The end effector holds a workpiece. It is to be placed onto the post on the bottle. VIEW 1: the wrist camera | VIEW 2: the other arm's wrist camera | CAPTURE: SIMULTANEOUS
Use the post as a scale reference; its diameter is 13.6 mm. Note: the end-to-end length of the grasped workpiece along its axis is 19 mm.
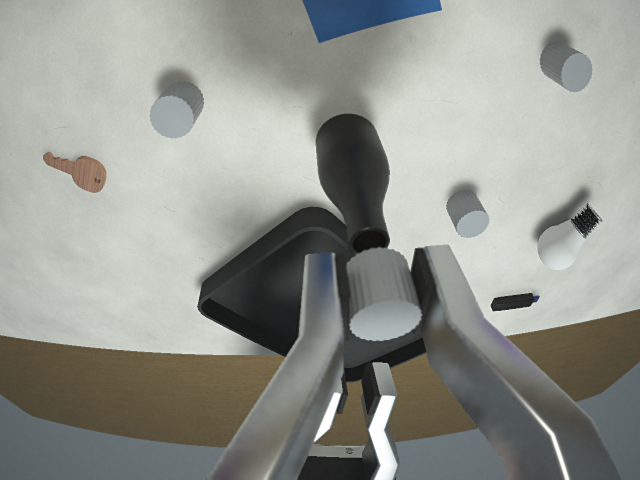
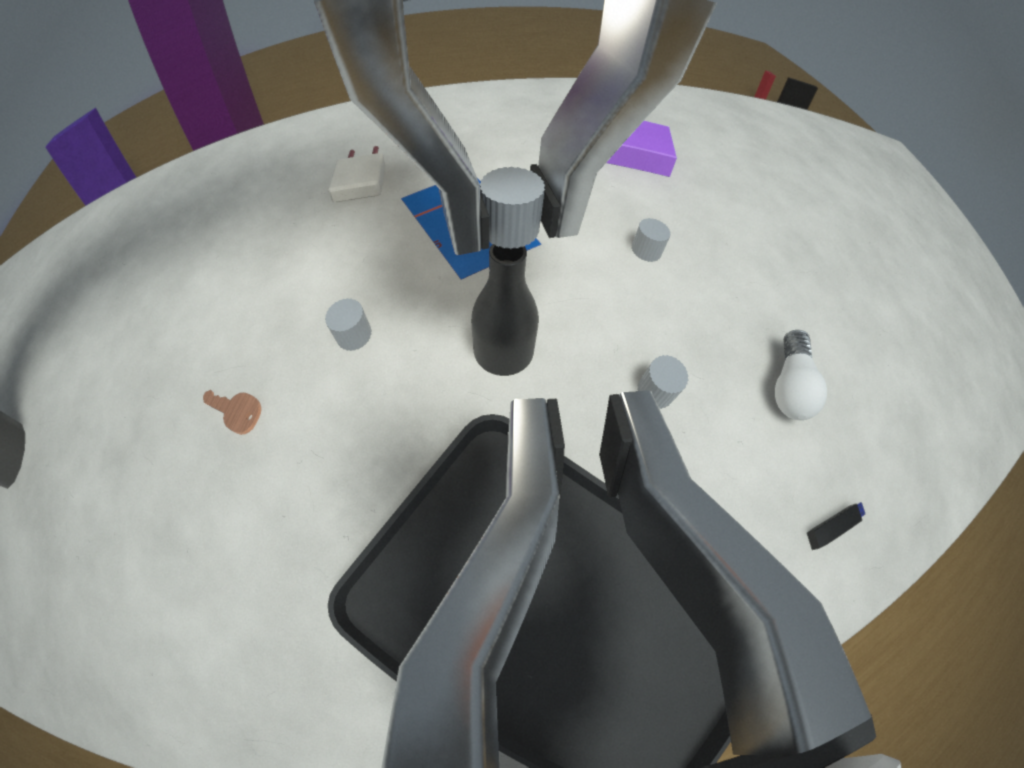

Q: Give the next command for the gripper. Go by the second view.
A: It's lined up and straight, so push it straight on.
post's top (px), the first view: [369, 243]
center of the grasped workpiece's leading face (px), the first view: [375, 270]
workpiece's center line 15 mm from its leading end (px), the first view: [383, 311]
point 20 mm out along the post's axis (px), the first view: [379, 292]
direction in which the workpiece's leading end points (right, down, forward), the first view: [-0.05, -0.69, 0.73]
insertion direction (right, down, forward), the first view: [-0.05, -0.69, 0.73]
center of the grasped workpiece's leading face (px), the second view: [510, 227]
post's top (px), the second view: [508, 251]
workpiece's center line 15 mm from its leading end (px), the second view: [511, 193]
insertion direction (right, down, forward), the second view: [-0.04, 0.43, 0.90]
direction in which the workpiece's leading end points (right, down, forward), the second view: [-0.04, 0.44, 0.90]
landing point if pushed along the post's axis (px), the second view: [508, 251]
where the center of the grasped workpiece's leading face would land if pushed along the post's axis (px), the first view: [370, 243]
